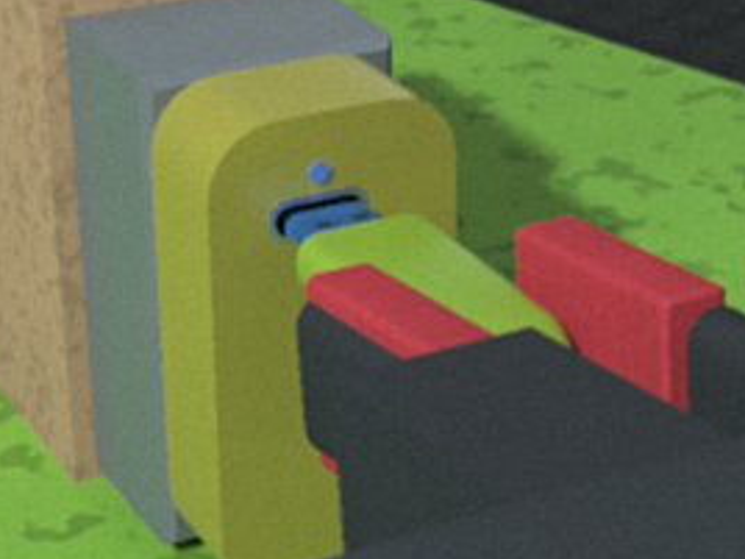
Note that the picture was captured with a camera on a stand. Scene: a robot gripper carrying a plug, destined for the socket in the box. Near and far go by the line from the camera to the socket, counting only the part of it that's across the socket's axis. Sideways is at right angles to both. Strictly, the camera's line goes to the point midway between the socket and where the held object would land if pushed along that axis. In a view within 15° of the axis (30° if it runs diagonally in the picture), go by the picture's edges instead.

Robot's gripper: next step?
It's lined up and straight, so slide it straight in.
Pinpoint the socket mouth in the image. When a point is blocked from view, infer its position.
(319, 215)
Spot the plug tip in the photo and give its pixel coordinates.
(325, 219)
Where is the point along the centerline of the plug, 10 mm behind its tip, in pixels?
(377, 261)
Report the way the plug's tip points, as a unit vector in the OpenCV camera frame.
[-0.54, -0.42, 0.73]
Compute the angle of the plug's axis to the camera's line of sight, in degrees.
35
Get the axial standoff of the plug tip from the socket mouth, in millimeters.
1.1
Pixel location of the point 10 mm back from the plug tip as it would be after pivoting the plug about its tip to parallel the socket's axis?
(377, 261)
